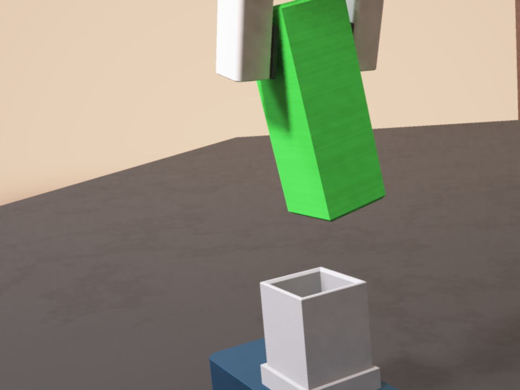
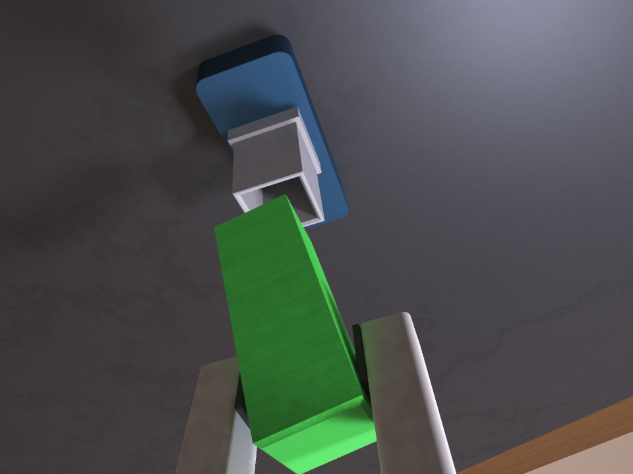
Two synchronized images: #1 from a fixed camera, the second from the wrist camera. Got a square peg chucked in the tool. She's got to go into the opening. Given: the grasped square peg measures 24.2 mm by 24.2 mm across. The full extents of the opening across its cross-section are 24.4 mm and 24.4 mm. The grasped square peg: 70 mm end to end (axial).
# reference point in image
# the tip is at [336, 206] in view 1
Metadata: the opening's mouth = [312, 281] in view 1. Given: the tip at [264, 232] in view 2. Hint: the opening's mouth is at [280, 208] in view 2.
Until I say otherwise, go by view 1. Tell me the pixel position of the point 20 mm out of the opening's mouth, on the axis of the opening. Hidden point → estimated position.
[307, 229]
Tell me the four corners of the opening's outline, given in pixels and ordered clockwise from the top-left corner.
[267, 281], [319, 268], [357, 281], [302, 296]
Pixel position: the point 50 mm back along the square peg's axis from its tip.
[304, 63]
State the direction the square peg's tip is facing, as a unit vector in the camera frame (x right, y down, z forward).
[0.24, 0.94, 0.25]
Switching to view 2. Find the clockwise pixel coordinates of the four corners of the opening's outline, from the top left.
[240, 196], [299, 177], [318, 219], [264, 235]
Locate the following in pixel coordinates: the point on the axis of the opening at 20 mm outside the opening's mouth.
[283, 245]
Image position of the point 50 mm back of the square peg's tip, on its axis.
[303, 364]
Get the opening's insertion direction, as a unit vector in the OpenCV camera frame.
[-0.10, -0.73, 0.67]
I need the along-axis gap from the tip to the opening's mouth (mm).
31.3 mm
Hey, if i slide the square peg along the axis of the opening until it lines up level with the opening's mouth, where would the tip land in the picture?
[262, 172]
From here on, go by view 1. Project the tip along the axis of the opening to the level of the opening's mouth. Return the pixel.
[343, 293]
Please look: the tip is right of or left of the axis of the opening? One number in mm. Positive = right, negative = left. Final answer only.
10.9
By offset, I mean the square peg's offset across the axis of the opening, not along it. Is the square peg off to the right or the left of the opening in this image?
The right
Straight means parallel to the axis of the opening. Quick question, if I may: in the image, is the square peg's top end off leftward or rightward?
It is off 8° leftward.
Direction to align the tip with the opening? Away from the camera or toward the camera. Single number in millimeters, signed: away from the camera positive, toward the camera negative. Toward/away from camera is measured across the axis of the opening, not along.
16.9
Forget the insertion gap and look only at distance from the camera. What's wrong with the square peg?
Too close to the camera.
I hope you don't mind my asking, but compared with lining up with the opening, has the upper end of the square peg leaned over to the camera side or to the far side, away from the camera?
Camera side
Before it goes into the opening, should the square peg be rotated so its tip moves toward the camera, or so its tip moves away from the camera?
It should be rotated so its tip moves toward the camera.
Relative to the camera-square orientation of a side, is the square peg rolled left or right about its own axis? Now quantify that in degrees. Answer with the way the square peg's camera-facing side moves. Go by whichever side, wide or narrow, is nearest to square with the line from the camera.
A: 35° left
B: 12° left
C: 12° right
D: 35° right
D
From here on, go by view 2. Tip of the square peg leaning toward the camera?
No
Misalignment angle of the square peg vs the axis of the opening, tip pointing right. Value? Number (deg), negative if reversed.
-10
